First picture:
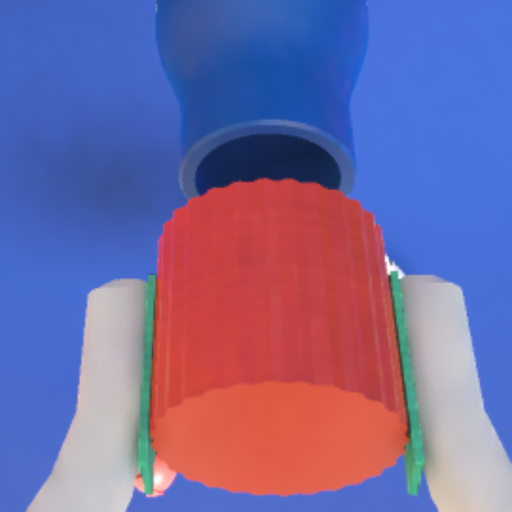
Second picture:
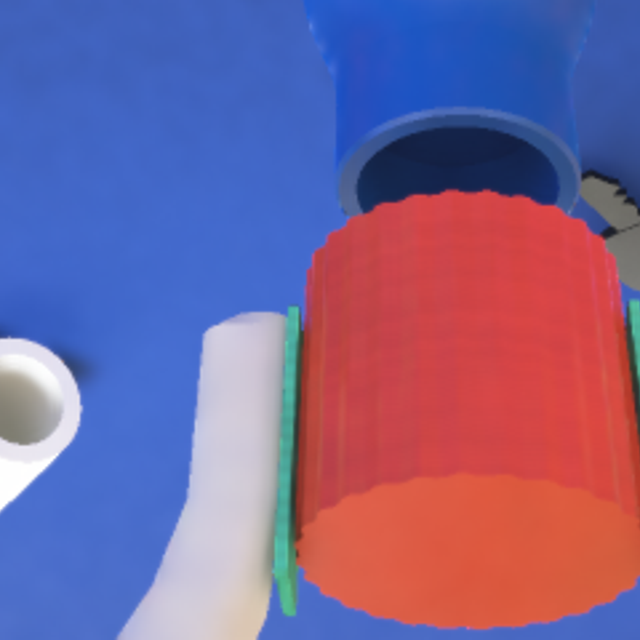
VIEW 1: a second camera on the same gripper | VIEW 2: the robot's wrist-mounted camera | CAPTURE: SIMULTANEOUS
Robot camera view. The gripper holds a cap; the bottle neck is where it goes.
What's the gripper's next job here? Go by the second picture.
It's lined up and straight, so slide it straight on.

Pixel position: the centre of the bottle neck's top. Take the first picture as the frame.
x=267, y=180

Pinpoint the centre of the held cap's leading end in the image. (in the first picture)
x=270, y=247

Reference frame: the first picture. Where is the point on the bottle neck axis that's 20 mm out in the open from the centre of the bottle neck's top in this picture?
x=272, y=304

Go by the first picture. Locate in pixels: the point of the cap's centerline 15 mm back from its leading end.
x=274, y=349

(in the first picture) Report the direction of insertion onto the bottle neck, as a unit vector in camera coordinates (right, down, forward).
[0.03, -0.72, 0.70]

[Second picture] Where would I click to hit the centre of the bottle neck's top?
x=457, y=191

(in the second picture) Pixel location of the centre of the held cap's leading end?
x=461, y=284

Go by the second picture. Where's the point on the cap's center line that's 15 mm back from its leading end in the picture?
x=466, y=426

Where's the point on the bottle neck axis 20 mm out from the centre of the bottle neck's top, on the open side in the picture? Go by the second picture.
x=464, y=364

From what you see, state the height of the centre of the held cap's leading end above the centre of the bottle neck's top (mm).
11.3

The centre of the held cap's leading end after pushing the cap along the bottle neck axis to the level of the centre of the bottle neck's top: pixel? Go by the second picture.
x=457, y=191

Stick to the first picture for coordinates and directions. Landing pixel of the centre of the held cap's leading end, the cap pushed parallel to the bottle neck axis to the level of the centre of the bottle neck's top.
x=267, y=180
